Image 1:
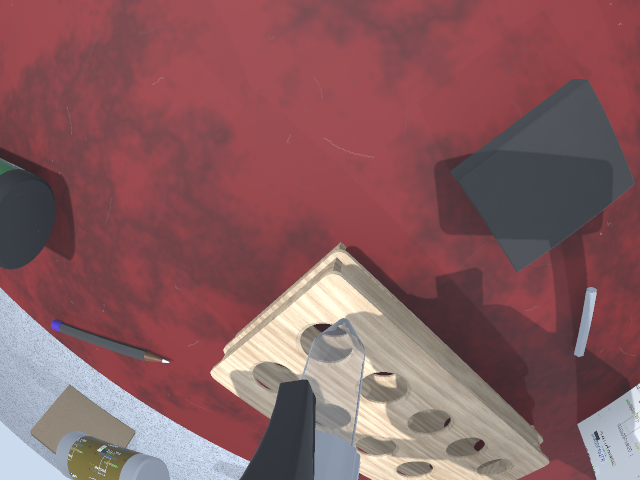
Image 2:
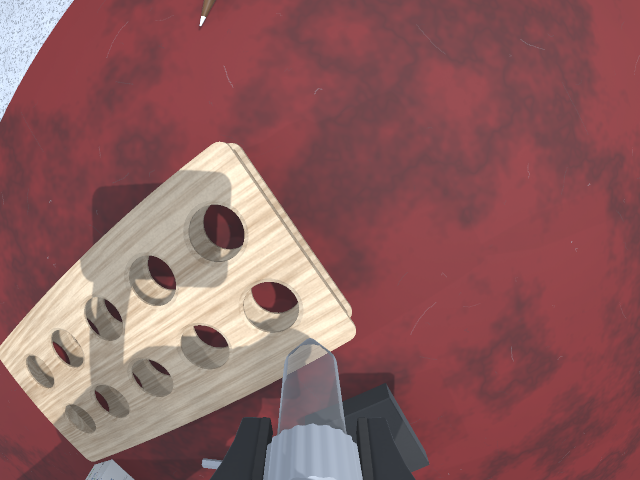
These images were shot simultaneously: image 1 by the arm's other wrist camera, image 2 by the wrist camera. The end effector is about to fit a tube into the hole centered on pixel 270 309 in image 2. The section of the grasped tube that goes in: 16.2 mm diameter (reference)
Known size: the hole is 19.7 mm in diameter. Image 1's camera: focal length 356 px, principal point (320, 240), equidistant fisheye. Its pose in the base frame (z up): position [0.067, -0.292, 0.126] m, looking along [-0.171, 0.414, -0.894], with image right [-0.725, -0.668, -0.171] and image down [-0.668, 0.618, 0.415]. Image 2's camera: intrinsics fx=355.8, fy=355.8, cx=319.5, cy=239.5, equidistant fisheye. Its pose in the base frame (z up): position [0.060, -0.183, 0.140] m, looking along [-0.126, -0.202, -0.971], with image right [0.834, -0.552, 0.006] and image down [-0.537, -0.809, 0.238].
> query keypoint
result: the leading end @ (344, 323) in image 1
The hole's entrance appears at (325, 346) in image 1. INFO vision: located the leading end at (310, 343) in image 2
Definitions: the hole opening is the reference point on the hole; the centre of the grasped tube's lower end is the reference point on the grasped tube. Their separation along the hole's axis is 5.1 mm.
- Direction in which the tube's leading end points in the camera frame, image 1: [0.18, -0.39, 0.90]
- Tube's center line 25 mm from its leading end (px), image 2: (311, 387)
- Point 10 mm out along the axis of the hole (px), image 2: (266, 322)
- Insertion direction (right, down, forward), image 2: [-0.01, -0.24, 0.97]
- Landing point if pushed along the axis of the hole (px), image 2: (310, 335)
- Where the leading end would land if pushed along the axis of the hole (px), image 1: (345, 314)
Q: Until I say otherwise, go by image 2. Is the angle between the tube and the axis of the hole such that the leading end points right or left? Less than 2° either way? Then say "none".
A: none
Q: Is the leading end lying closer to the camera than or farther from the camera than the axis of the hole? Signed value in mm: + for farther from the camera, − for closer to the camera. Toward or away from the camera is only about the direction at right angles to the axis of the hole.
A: 7.9
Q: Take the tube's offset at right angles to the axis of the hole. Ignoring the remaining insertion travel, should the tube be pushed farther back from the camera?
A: No.
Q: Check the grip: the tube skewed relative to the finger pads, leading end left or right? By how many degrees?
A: 2.3° left
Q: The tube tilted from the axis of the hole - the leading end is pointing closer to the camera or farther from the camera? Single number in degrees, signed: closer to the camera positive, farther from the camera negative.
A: -0.3
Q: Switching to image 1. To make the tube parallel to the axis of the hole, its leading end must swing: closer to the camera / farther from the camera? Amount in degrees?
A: 1.3° closer
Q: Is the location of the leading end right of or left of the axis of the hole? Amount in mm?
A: 4.5 mm right
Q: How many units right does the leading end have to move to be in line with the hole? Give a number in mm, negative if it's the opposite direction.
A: -4.5
